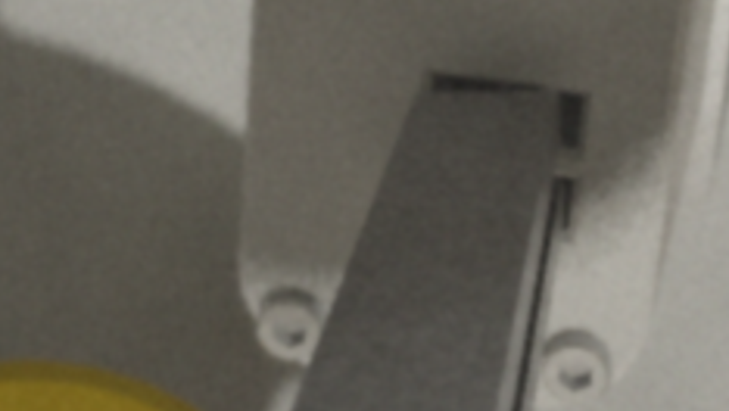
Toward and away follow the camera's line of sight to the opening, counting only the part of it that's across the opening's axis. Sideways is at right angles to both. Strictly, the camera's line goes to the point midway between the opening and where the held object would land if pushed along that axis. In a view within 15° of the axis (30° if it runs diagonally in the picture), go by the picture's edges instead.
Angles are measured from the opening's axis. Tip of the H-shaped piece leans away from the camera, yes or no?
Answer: Yes

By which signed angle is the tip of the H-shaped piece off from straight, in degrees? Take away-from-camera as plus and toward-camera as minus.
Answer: +3.3°

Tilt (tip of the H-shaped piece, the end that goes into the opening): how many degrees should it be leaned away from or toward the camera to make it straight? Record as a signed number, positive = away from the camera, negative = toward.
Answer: -3.3°

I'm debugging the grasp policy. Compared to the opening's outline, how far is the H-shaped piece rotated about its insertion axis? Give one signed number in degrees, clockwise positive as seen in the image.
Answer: -7.7°

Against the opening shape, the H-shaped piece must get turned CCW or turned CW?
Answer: CW

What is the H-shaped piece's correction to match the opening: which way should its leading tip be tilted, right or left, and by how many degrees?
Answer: Right, 4.8 degrees

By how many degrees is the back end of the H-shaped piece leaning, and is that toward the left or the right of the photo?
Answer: 4.8°, toward the right.
